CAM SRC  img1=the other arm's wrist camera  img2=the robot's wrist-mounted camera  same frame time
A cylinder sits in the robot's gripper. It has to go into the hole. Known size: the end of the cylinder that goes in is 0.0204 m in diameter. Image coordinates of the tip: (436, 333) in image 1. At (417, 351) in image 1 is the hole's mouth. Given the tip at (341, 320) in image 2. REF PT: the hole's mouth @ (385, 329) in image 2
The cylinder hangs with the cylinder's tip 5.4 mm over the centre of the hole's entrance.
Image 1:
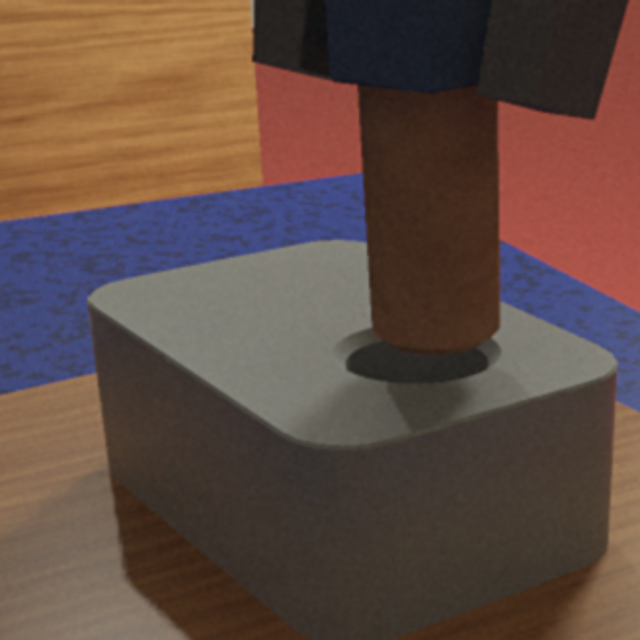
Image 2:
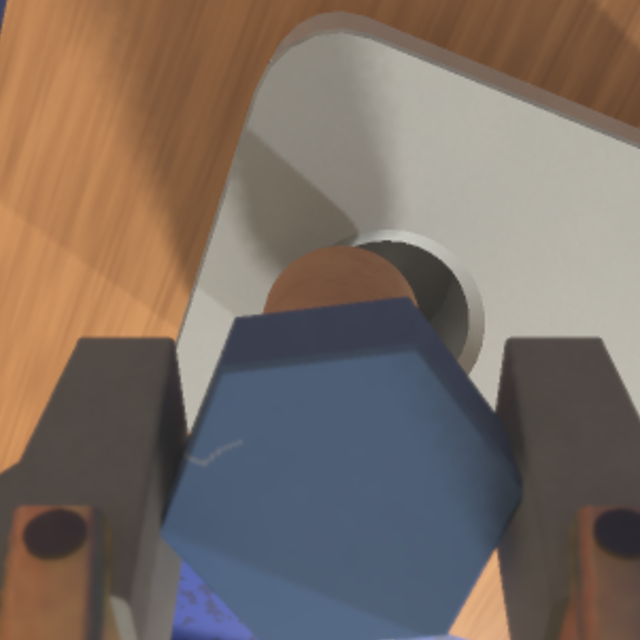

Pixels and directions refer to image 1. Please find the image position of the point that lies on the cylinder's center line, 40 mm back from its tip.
(427, 73)
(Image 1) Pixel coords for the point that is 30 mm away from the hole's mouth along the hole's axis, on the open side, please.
(413, 167)
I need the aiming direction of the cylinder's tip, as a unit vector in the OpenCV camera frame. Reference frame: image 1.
[0.01, 0.85, 0.52]
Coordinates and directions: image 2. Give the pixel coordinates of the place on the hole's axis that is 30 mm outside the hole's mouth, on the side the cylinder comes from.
(395, 418)
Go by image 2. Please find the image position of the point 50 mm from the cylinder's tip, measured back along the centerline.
(340, 483)
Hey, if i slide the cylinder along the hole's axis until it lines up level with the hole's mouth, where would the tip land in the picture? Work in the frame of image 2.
(340, 307)
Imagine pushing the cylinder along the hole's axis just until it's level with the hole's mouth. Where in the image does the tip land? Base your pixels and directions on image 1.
(437, 365)
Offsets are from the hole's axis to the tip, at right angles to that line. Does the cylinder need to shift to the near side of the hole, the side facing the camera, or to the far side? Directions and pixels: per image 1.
far
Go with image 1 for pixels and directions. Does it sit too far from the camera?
No.
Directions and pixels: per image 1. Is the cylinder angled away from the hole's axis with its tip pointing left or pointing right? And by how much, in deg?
right, 1 degree
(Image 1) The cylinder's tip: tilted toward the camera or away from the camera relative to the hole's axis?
away
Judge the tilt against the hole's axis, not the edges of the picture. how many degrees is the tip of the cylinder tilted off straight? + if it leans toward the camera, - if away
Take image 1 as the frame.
-2°
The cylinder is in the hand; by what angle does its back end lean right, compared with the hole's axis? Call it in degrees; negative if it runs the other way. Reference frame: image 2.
0
